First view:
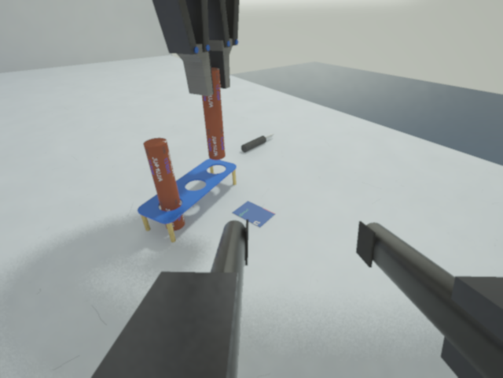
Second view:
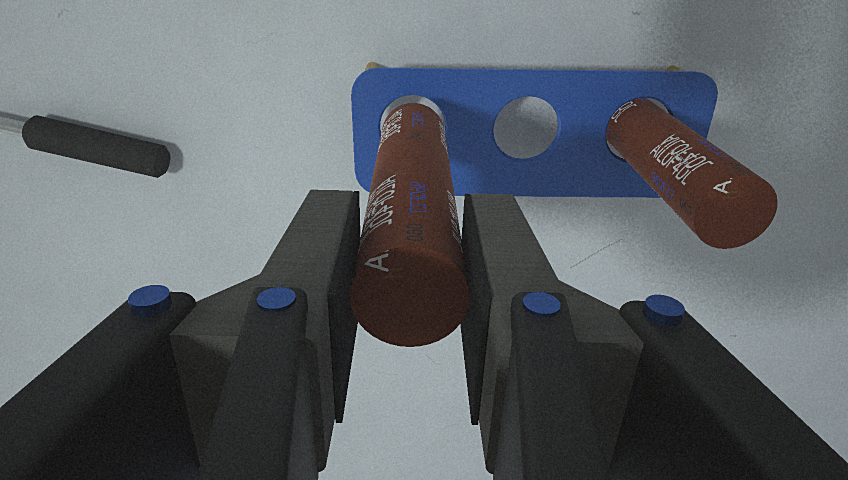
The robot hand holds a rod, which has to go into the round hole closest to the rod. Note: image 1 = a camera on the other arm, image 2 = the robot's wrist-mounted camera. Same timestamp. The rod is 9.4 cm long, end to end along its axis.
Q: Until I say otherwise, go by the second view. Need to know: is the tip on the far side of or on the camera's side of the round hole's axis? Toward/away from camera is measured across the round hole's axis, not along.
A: Camera's side
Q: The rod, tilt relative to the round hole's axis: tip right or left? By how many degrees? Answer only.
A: 0.0°
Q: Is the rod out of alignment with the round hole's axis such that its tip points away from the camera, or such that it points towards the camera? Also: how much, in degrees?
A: Away, 1.1°
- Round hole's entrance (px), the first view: (216, 168)
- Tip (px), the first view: (217, 156)
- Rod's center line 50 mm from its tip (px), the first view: (213, 113)
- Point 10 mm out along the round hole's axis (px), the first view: (215, 161)
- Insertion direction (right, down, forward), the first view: [0.03, 0.83, 0.56]
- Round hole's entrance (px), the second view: (412, 128)
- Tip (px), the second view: (413, 134)
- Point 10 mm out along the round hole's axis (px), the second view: (412, 137)
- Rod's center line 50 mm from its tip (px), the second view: (411, 196)
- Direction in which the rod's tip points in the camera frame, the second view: [-0.01, -0.46, 0.89]
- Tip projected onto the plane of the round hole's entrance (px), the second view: (413, 118)
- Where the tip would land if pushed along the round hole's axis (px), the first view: (218, 169)
